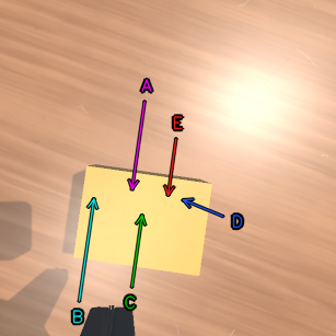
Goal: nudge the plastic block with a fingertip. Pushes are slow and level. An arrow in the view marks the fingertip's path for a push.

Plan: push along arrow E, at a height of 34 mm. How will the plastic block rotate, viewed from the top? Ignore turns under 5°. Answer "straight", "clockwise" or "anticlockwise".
clockwise
